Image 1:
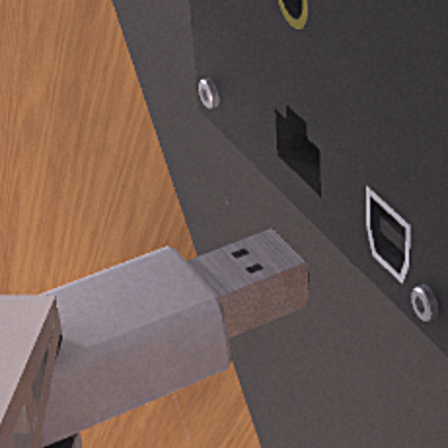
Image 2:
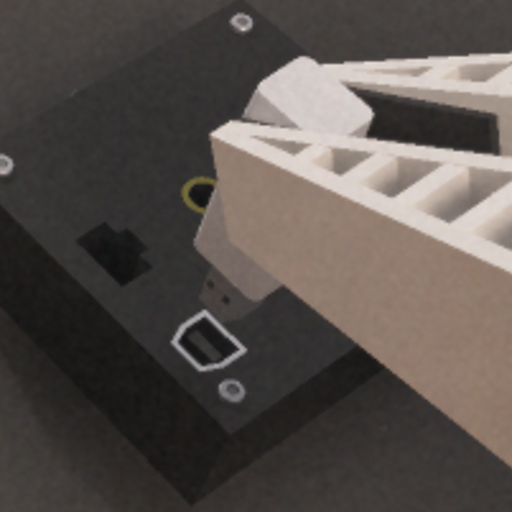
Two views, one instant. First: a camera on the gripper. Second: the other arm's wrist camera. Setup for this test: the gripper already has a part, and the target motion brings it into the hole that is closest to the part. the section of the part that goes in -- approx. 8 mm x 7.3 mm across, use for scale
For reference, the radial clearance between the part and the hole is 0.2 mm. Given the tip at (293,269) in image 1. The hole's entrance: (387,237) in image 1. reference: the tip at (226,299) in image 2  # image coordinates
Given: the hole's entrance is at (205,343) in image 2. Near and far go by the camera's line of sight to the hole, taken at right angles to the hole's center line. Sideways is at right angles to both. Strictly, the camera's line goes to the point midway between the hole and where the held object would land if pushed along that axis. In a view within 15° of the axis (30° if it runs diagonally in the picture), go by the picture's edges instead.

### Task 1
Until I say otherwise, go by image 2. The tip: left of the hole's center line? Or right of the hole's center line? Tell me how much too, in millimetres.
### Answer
0.0 mm

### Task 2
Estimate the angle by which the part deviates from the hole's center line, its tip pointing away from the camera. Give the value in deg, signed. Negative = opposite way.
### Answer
3

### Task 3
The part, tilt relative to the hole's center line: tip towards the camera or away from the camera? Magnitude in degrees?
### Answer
away, 3°

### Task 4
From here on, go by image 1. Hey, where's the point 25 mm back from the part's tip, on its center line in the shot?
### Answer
(95,348)

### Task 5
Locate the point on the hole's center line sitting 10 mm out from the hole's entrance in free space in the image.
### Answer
(315,262)

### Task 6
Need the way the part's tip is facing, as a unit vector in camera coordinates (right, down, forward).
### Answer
[0.84, -0.38, 0.40]

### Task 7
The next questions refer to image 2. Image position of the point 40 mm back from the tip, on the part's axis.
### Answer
(295,145)

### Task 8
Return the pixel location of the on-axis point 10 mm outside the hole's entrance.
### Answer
(221,310)

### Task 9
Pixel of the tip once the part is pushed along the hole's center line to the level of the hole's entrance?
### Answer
(206,343)

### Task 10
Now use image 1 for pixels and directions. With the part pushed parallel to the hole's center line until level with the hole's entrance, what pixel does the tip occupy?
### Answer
(387,237)

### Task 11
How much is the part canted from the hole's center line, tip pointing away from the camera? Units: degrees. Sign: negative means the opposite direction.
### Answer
-1
